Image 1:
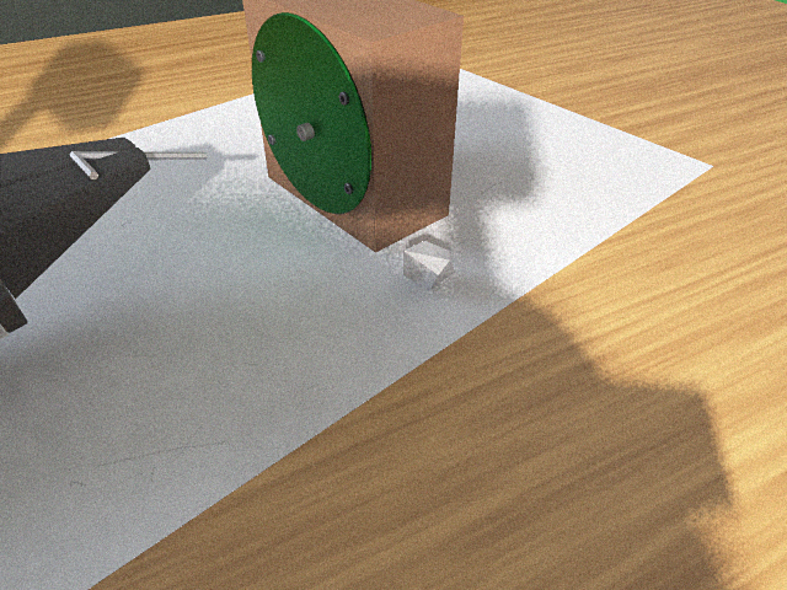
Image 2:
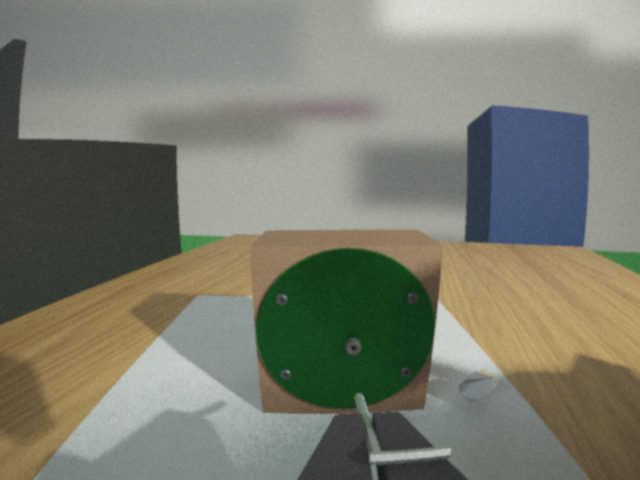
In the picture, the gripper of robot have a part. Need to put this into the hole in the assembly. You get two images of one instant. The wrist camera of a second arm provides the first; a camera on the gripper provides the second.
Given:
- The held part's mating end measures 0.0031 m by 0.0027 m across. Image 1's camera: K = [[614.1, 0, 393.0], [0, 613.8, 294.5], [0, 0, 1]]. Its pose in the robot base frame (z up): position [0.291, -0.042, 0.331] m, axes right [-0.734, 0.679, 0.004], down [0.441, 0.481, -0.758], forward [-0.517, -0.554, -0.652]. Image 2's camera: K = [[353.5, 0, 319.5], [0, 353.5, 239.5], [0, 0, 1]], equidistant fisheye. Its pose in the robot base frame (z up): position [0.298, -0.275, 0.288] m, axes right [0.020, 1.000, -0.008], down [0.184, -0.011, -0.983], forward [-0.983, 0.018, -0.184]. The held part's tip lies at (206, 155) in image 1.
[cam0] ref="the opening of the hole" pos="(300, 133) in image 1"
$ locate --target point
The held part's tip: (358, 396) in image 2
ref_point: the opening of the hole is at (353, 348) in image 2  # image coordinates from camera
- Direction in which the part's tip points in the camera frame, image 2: [0.02, 0.14, 0.99]
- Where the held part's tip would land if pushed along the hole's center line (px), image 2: (350, 341)
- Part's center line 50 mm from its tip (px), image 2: (376, 459)
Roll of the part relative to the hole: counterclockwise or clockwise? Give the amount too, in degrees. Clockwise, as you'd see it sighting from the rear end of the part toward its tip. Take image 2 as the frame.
Can't tell exactly from this view: probably between 33° clockwise and 9° counterclockwise. A closer look or another angle would help.
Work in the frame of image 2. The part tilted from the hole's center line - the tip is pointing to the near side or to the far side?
Far side
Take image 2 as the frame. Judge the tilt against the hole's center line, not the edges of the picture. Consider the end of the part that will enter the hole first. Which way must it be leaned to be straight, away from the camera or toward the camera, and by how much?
Toward the camera, 18°
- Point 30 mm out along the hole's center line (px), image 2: (359, 383)
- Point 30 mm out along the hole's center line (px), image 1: (241, 154)
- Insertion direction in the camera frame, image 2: [0.01, -0.18, 0.98]
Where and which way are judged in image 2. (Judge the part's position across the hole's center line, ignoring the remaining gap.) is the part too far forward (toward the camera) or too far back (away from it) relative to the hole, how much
too far forward, 4.2 mm
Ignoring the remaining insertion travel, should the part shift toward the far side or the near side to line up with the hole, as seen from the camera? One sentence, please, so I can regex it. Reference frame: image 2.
It should shift toward the far side.
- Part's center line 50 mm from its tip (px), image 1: (74, 156)
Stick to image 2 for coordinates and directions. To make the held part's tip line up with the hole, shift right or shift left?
Right
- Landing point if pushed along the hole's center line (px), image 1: (297, 124)
